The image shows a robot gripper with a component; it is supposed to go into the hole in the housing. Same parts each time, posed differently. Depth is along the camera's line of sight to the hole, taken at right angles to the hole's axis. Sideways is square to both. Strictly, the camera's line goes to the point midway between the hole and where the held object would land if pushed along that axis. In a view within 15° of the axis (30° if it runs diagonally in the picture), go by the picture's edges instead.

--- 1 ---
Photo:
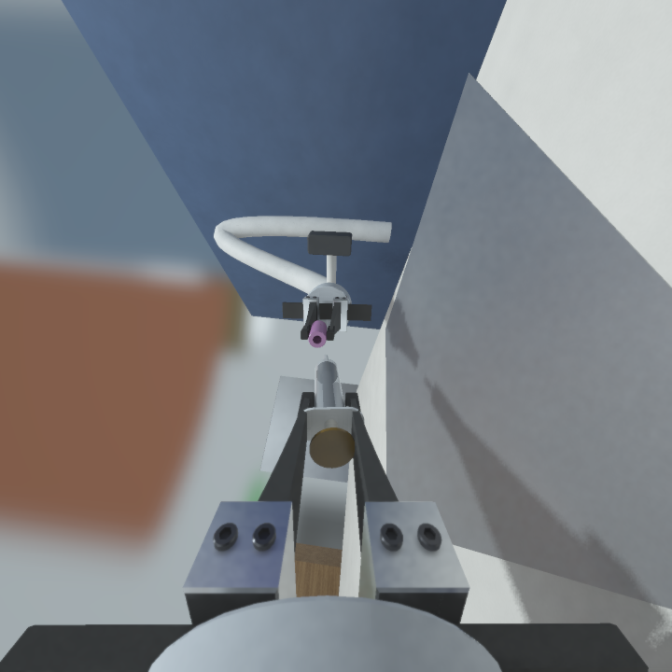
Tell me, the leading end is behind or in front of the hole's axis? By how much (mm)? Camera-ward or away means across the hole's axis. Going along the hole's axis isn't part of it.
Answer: Behind, 4.5 mm
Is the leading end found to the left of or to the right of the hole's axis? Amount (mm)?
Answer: Right, 8.1 mm
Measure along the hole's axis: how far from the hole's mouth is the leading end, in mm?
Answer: 22.7 mm

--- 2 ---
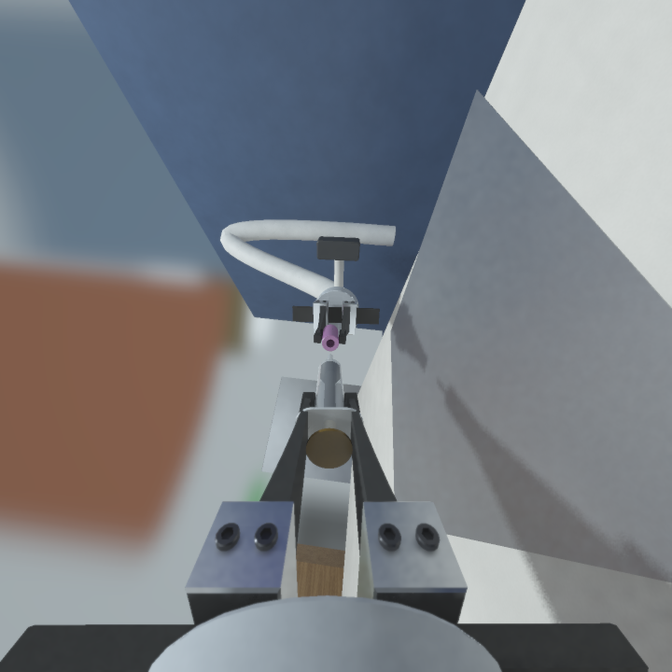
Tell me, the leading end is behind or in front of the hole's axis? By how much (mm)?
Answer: In front, 0.9 mm
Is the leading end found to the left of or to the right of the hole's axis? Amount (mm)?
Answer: 0.0 mm
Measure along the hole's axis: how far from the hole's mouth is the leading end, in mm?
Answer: Unclear at this size: about 16 to 39 mm. A closer look would help.

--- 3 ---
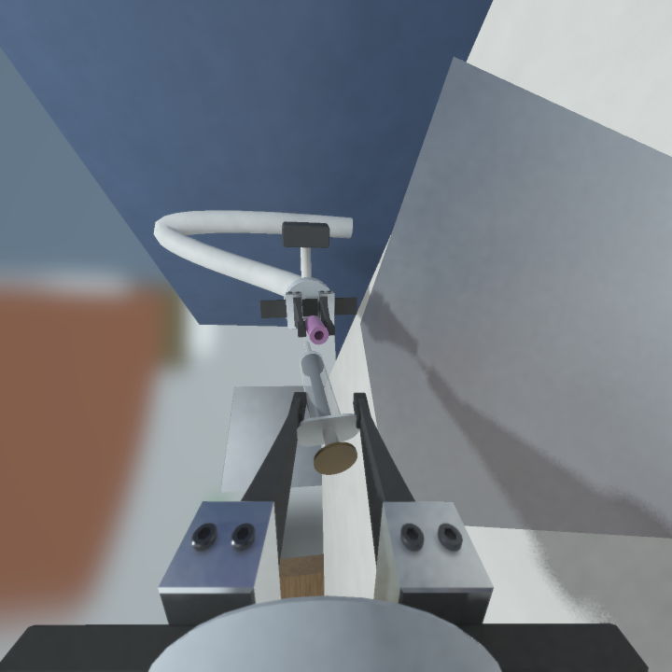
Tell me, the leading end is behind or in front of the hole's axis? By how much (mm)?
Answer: Behind, 0.3 mm
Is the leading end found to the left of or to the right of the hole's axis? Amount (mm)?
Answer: Left, 10.8 mm
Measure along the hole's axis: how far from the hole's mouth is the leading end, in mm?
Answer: 4.0 mm

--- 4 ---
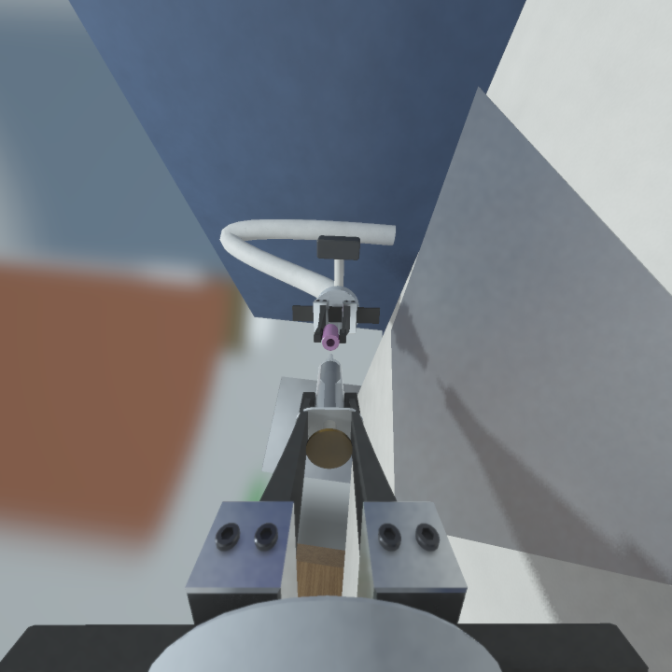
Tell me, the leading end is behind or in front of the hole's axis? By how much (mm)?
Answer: 0.0 mm
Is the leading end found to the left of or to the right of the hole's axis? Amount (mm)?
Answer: 0.0 mm
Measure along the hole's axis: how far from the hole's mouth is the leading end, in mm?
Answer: 28.3 mm

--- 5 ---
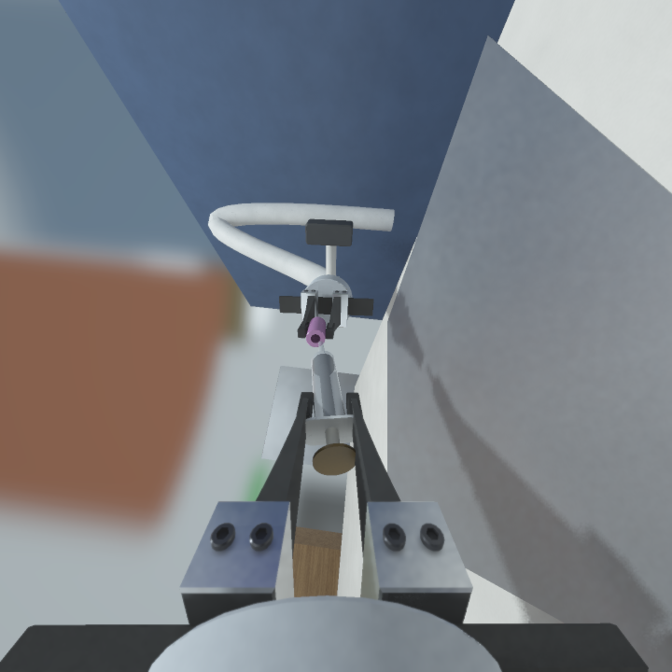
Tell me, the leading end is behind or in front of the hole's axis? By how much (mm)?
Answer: In front, 1.1 mm
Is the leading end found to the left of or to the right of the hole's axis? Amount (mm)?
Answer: Right, 4.5 mm
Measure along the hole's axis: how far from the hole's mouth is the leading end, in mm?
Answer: 10.1 mm

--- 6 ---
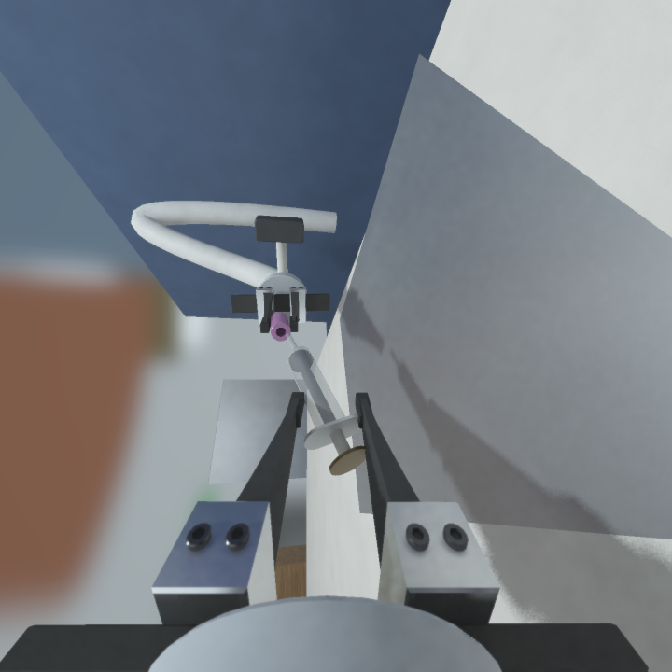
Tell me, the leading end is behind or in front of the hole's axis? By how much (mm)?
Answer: In front, 2.0 mm
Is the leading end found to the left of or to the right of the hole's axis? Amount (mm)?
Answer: Right, 5.0 mm
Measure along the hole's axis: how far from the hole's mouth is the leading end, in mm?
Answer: 15.7 mm

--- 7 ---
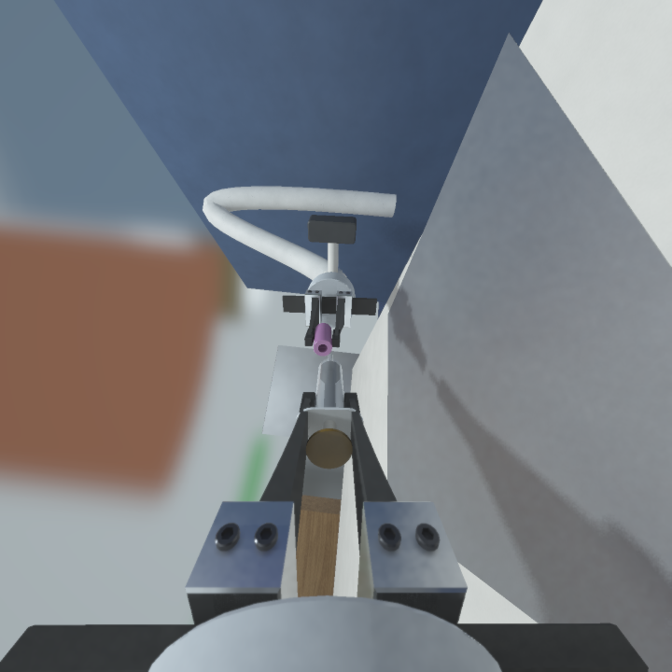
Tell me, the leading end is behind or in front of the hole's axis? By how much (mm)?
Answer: 0.0 mm
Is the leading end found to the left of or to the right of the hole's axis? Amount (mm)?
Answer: Right, 6.1 mm
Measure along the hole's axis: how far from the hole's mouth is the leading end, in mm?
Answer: 11.3 mm

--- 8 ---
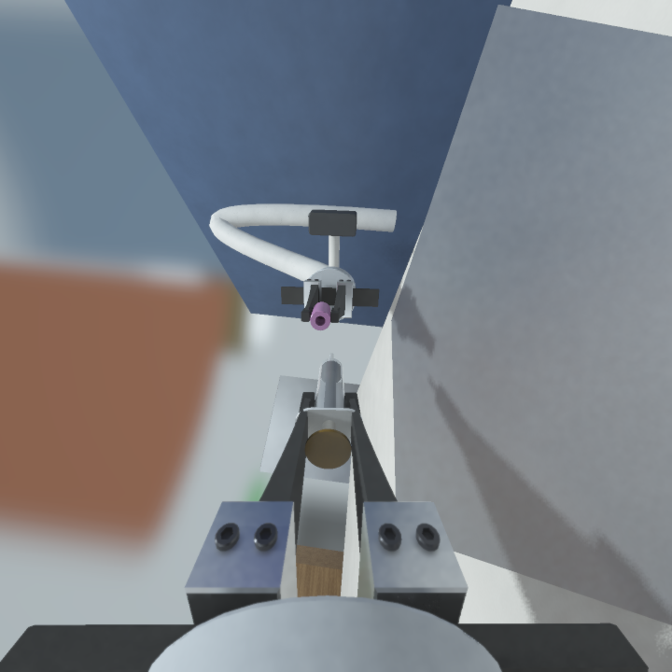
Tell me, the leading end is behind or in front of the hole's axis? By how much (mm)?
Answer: Behind, 26.5 mm
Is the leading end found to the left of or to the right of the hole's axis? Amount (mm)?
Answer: Right, 10.4 mm
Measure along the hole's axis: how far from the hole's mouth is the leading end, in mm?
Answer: Unclear at this size: about 0 to 9 mm. A closer look would help.
